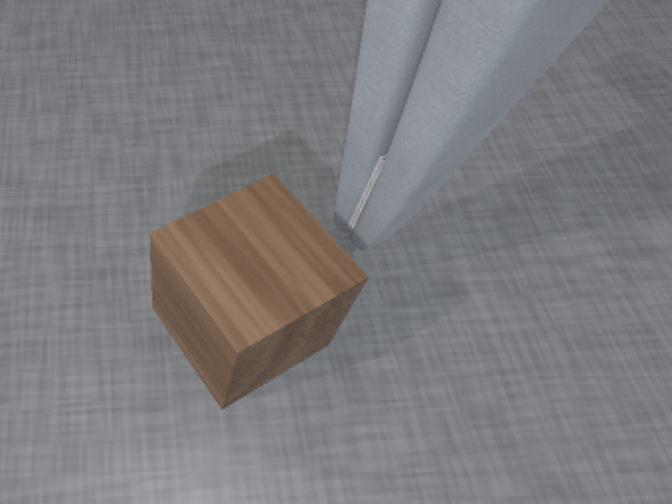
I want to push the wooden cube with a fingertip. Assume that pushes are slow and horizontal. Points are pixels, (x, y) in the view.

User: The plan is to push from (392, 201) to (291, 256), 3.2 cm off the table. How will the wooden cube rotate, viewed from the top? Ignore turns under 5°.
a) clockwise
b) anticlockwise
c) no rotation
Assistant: c
